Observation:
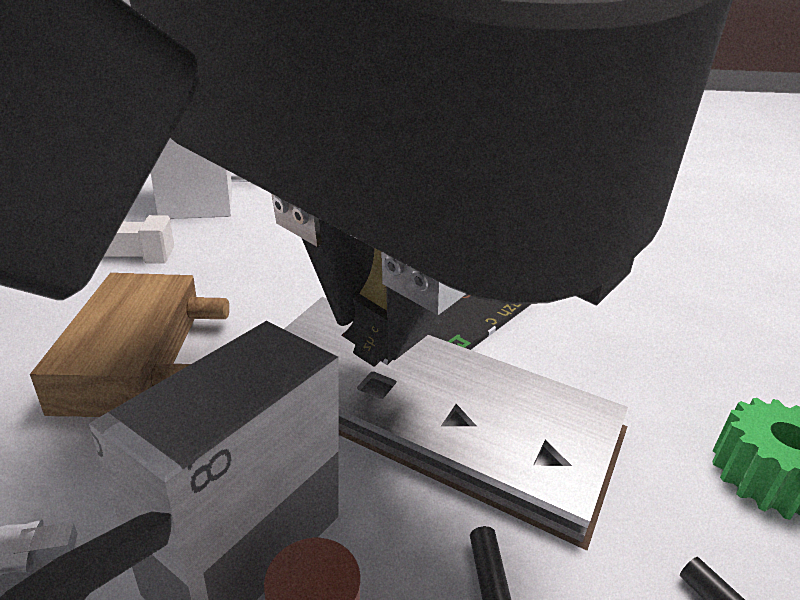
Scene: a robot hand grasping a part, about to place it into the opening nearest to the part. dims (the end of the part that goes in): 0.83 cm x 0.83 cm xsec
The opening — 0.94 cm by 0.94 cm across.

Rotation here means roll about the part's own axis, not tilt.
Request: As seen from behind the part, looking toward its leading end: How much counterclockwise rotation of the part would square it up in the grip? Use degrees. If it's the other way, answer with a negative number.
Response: -13.6
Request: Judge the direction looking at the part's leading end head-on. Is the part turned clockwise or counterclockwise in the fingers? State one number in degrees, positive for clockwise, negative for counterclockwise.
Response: 13.6
